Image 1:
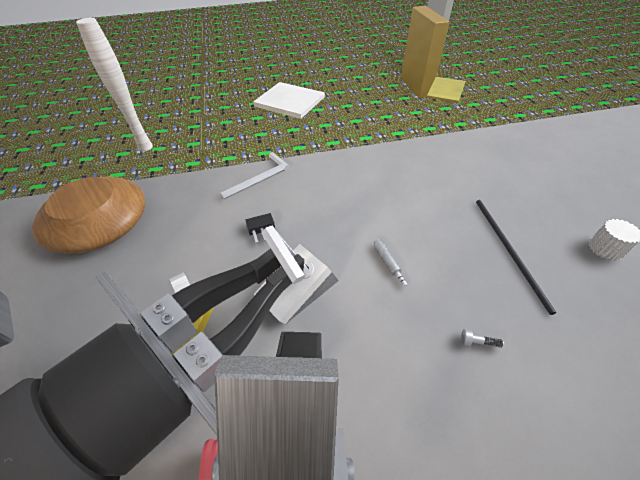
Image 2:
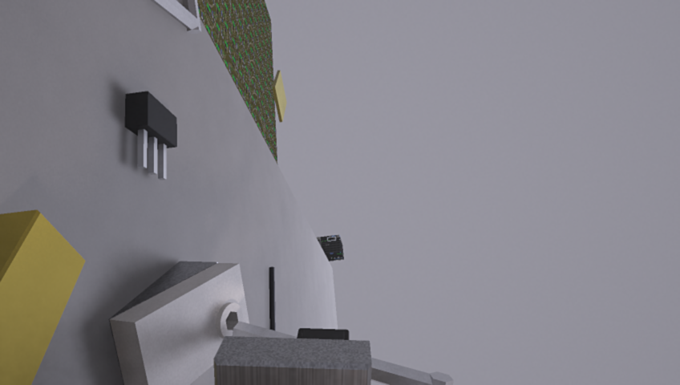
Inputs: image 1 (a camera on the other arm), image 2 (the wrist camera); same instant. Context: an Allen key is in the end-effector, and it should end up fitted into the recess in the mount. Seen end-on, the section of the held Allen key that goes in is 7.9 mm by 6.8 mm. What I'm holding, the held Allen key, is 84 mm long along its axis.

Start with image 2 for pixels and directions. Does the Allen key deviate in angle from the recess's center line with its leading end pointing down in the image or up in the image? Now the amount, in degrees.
8° up

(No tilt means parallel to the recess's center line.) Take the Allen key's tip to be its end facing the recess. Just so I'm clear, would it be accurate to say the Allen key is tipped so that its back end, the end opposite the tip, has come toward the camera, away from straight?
No

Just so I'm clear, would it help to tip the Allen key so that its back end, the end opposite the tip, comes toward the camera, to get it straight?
Yes

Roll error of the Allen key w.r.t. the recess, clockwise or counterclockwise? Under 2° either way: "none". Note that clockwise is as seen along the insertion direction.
Clockwise

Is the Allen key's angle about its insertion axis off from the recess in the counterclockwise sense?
No.
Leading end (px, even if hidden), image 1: (304, 271)
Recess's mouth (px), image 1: (304, 269)
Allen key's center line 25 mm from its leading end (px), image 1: (296, 263)
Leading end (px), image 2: (237, 330)
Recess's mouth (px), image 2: (232, 320)
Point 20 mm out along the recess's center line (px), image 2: (274, 325)
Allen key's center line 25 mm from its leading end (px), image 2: (292, 346)
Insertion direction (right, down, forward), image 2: [-0.91, 0.05, 0.42]
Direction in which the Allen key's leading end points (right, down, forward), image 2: [-0.92, -0.11, 0.38]
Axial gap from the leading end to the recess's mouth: 3.0 mm
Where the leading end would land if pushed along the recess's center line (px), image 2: (231, 329)
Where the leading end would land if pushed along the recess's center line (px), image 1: (305, 273)

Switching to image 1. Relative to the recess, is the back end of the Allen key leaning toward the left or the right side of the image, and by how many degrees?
Toward the right side, 7 degrees
